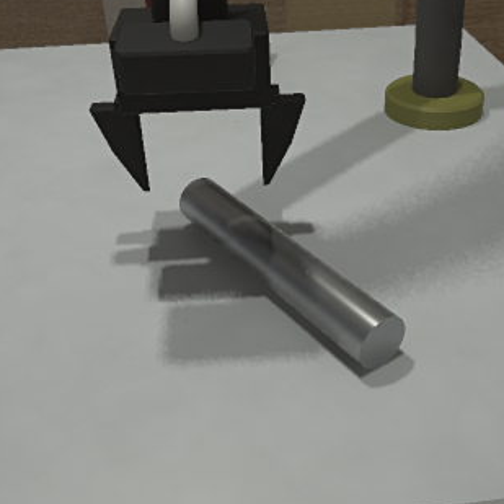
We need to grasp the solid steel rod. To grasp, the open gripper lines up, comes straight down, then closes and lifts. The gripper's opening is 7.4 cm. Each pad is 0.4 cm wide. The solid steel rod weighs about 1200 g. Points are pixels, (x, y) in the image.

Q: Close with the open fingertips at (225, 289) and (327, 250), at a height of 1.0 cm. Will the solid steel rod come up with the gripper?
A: Yes
